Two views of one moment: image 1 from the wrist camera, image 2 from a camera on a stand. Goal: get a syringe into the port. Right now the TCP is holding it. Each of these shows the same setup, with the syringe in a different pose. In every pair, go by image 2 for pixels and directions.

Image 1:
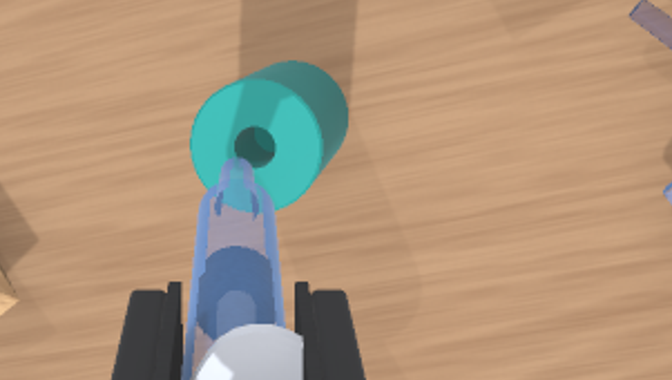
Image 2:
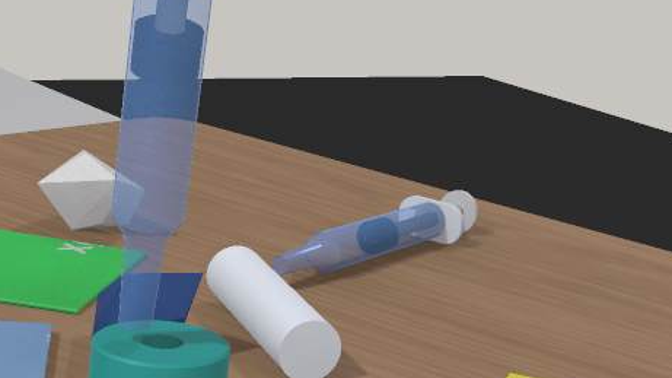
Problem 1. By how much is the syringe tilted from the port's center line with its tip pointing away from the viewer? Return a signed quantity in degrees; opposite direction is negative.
14
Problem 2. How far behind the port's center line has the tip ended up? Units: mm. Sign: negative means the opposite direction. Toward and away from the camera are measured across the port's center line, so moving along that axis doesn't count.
0
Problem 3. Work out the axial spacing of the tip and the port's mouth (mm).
3 mm

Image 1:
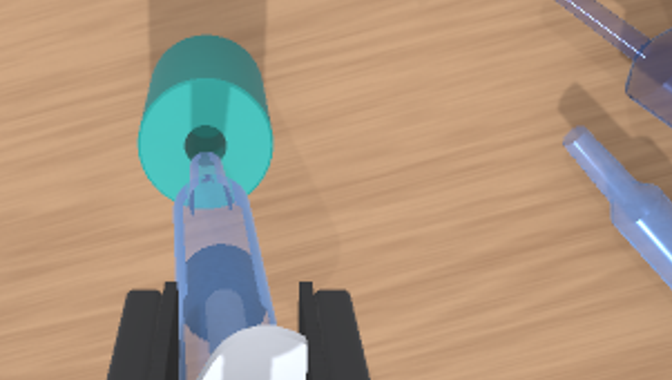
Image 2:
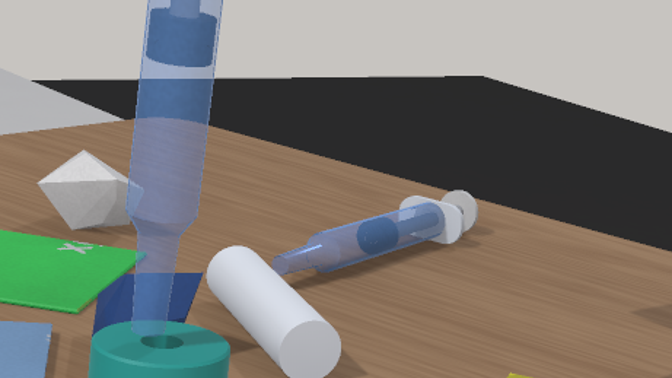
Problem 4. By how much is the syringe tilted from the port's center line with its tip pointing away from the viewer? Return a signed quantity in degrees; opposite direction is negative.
3
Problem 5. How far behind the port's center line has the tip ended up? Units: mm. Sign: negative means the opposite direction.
-1
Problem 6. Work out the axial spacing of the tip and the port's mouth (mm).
2 mm

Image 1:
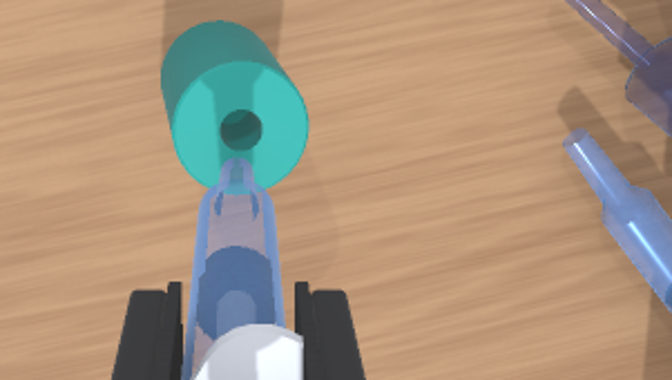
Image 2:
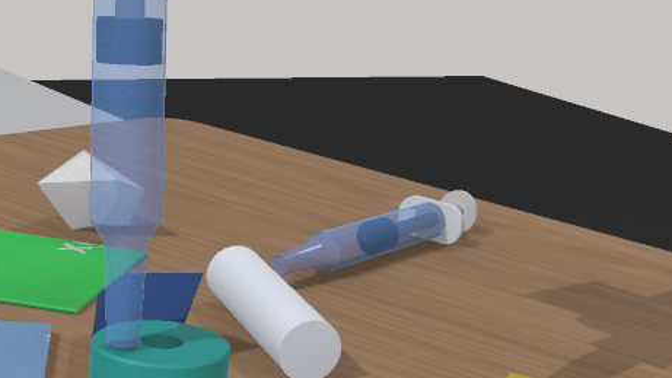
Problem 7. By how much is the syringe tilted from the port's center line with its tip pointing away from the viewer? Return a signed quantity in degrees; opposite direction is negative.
-6
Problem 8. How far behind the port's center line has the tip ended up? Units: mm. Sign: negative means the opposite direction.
-3
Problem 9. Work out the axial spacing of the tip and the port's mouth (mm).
0 mm

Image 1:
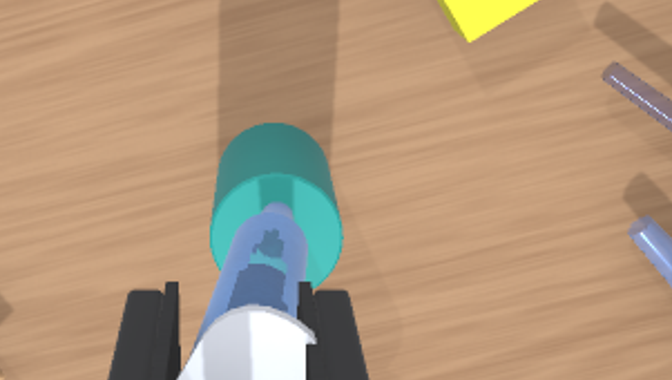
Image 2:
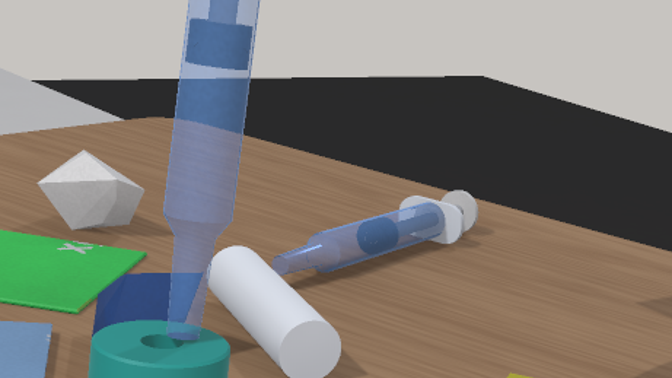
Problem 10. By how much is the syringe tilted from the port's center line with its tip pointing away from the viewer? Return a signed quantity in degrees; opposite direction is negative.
-6
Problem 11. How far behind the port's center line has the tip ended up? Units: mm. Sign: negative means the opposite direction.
2
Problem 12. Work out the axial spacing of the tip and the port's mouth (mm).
0 mm

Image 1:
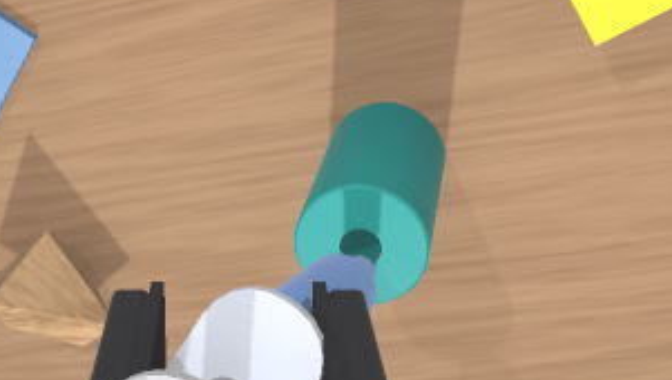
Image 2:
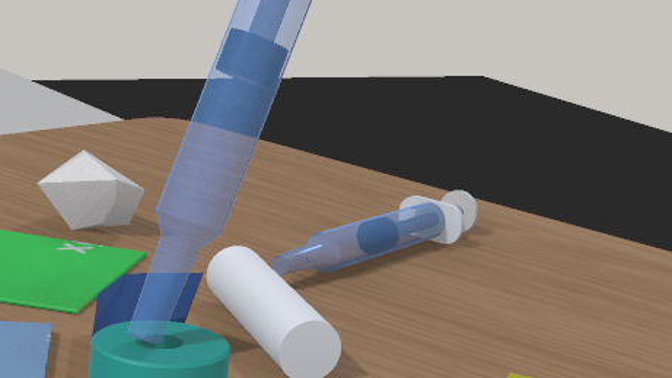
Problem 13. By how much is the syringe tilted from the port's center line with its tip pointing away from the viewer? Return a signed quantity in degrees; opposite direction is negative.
-14
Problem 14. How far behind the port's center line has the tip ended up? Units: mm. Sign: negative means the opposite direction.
-2
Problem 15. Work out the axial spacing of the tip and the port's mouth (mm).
1 mm

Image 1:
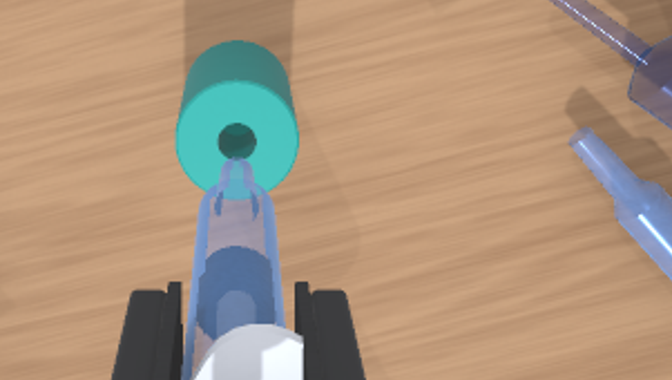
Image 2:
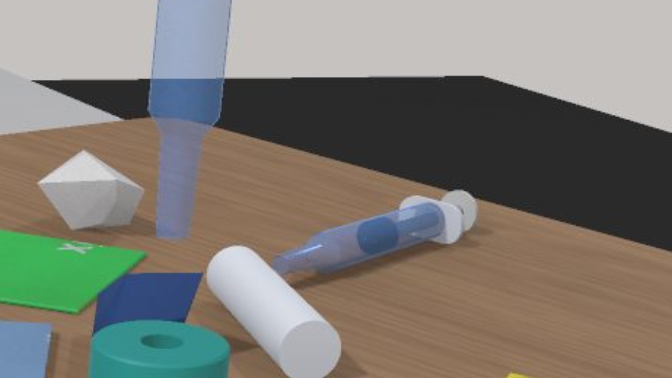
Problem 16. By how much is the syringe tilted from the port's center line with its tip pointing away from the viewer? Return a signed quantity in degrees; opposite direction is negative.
0
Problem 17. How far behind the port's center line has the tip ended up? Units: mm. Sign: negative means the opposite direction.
0
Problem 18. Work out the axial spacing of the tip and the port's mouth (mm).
16 mm
